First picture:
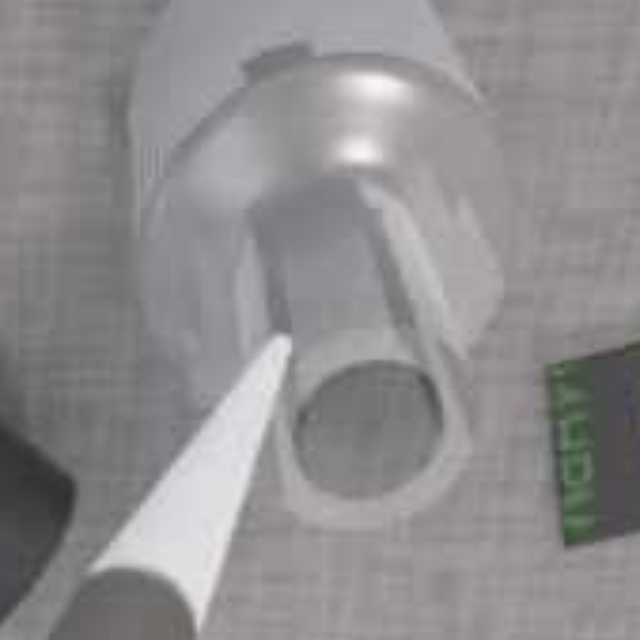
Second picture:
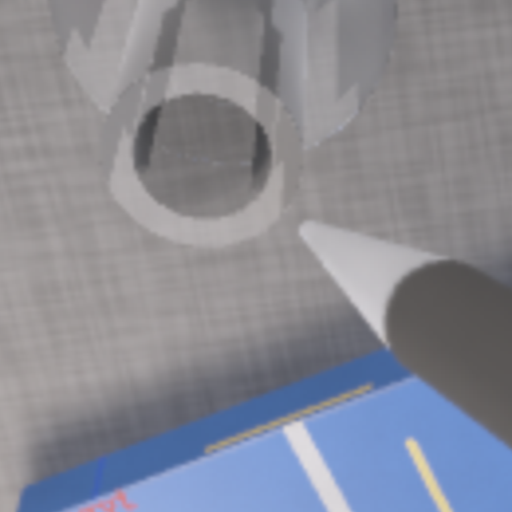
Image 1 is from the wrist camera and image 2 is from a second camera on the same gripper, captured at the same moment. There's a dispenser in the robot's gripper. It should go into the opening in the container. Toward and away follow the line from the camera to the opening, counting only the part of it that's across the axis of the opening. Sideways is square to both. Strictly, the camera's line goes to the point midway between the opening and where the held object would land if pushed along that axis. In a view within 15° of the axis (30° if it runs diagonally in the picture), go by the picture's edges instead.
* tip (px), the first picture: (280, 344)
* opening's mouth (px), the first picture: (367, 431)
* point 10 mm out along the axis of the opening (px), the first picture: (379, 477)
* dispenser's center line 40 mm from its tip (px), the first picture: (139, 610)
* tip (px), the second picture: (309, 230)
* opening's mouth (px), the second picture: (202, 157)
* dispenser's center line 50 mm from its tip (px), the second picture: (477, 342)
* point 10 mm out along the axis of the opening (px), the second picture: (196, 196)
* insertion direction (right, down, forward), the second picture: [-0.18, -0.50, 0.85]
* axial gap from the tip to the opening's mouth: 0.15 cm
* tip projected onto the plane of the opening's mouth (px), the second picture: (309, 224)
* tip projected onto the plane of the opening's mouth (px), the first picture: (279, 338)

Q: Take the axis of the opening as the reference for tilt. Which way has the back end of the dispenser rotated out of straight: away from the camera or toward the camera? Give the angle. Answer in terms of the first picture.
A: Away from the camera, 4°

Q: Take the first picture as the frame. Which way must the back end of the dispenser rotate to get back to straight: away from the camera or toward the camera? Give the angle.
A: Toward the camera, 4°

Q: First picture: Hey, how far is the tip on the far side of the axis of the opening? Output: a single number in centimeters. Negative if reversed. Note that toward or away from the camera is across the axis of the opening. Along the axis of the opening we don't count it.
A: -1.15

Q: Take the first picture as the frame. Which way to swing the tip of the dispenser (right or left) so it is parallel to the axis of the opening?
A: left

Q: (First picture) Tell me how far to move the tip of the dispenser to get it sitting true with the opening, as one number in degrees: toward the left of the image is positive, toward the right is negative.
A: 21°

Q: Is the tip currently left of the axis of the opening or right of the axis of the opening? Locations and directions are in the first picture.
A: left

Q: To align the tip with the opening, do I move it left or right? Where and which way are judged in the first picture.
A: right

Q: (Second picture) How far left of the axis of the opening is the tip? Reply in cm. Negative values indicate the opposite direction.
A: -1.13
